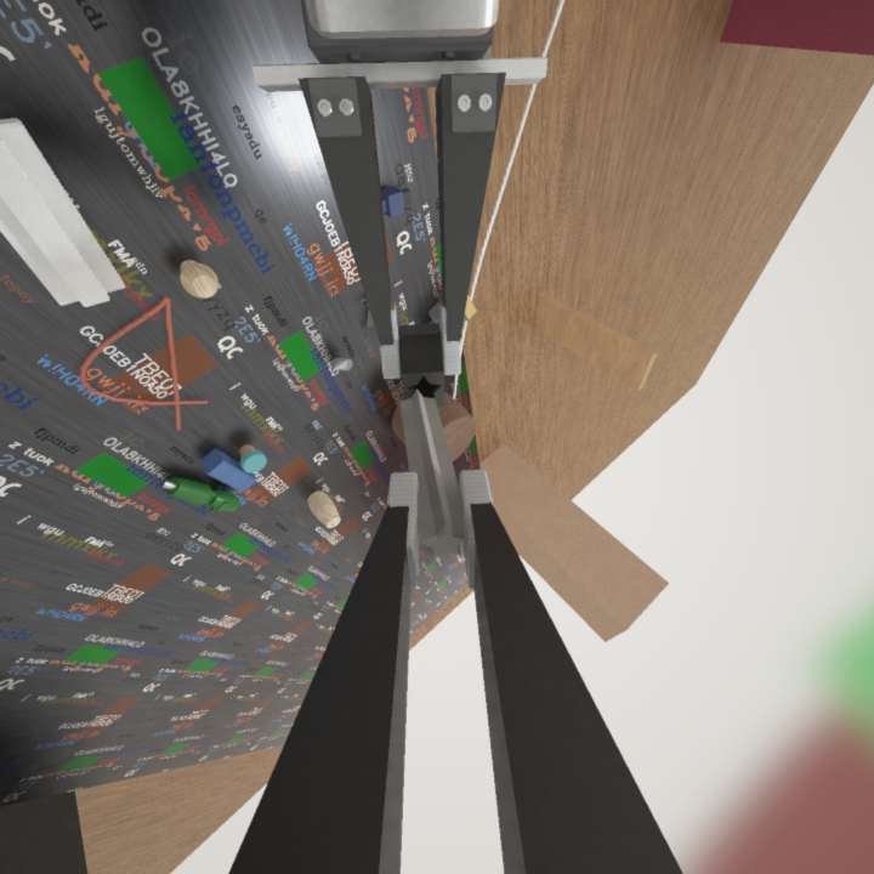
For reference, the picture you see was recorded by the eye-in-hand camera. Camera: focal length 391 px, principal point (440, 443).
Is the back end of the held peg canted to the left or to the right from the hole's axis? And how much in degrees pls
4° right
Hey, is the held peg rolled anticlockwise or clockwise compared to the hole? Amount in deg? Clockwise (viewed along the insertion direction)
2° clockwise
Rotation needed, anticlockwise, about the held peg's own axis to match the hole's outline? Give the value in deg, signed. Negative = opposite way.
2
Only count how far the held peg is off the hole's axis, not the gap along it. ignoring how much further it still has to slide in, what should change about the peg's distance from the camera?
make it closer
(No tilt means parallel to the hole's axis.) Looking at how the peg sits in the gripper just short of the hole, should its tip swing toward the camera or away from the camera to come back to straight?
Its tip should swing 5° toward the camera.
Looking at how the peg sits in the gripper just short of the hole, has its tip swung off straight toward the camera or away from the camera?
Its tip has swung 5° away from the camera.
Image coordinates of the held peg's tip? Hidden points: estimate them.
(417, 403)
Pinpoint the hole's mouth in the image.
(424, 391)
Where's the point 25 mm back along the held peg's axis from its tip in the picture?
(423, 432)
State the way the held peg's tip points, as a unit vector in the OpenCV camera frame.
[-0.15, -0.61, 0.78]
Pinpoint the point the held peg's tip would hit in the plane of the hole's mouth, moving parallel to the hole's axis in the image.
(417, 399)
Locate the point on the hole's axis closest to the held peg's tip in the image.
(424, 394)
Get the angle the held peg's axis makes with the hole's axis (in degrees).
6
